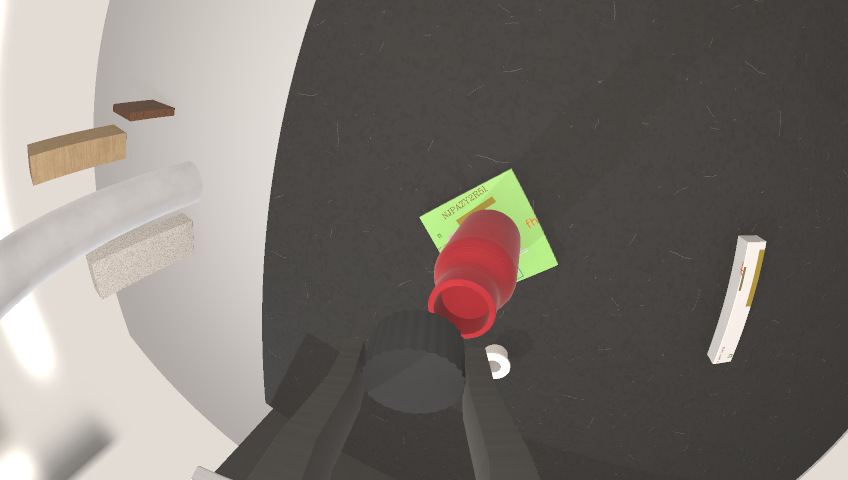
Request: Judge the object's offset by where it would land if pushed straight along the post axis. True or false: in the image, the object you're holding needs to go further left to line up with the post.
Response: False

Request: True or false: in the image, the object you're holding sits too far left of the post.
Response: True

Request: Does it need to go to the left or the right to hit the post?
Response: right

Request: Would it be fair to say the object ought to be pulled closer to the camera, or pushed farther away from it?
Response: pulled

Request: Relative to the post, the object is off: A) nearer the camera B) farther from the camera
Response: B

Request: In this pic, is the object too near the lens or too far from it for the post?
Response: Too far

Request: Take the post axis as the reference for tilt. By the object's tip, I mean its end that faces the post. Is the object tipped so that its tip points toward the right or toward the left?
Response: Its tip points toward the left.

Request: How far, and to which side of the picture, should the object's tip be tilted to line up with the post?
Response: 15° to the right
